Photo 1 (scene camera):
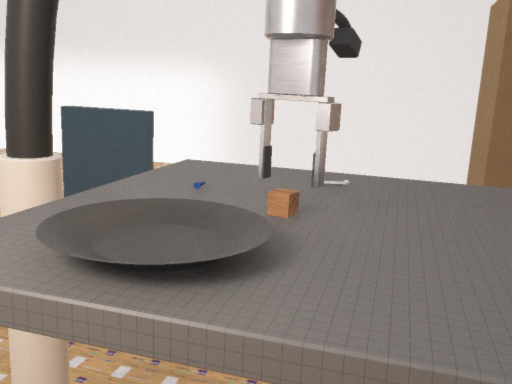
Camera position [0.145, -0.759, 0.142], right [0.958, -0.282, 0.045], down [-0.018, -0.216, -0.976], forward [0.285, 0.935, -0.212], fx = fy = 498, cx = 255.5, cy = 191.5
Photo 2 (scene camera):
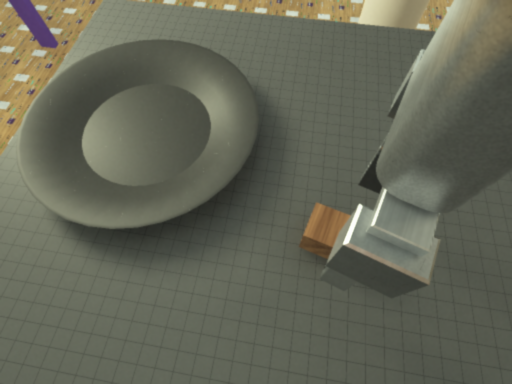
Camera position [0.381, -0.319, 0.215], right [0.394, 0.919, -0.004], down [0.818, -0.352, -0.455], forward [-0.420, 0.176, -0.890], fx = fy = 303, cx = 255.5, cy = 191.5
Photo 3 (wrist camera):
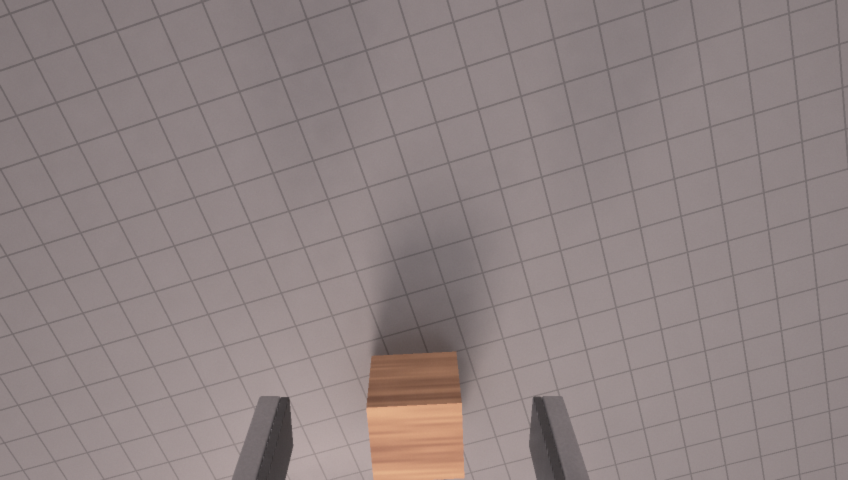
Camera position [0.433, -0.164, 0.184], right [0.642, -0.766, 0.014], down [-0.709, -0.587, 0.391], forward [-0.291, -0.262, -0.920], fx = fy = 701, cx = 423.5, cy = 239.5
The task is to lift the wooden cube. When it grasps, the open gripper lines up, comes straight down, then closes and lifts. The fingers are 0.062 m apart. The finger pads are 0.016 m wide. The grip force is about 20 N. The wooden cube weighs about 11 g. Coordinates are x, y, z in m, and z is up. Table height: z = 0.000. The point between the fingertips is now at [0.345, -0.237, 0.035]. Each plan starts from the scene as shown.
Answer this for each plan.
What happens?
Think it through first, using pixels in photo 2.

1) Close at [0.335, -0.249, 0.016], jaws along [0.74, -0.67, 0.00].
Open fingertips: [313, 275] and [334, 194]
Their height above the table: 0.016 m
Way in: clear.
The fingers overlap it by 0.010 m from their tips.
Width at the pads: 0.026 m
Once gripped, the pads press on it head-on.
Weight: about 11 g
Center of mass: [324, 232], 0.000 m horizontally from the middle of where it's gripped
The pads can hold that.
Answer: It's held firmly, and lifts cleanly.

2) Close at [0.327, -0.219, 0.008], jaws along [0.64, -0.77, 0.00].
Open fingertips: [337, 248] and [364, 180]
Their height above the table: 0.008 m
Way in: a finger hits the wooden cube at [344, 241].
Answer: A finger hits the wooden cube on the way in.

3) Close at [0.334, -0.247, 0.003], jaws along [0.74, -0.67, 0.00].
Open fingertips: [312, 276] and [331, 199]
Their height above the table: 0.003 m
Way in: clear.
The fingers overlap it by 0.023 m from their tips.
Width at the pads: 0.026 m
Once gripped, the pads press on it head-on.
Weight: about 11 g
Center of mass: [324, 232], 0.001 m horizontally from the middle of where it's gripped
The pads can hold that.
Answer: It's held firmly, and lifts cleanly.

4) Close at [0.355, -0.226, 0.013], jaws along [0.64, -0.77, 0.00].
Open fingertips: [351, 289] and [379, 210]
Their height above the table: 0.013 m
Way in: clear.
Between the pads: nothing. They close 0.008 m to the side of it.
Answer: The fingers miss it, and close on air.

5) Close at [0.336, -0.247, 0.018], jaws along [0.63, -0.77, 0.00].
Open fingertips: [310, 272] and [343, 195]
Their height above the table: 0.018 m
Way in: clear.
The fingers overlap it by 0.008 m from their tips.
Width at the pads: 0.026 m
Once gripped, the pads press on it head-on.
Weight: about 11 g
Center of mass: [324, 232], 0.002 m horizontally from the middle of where it's gripped
The pads can hold that.
Answer: It's held firmly, and lifts cleanly.
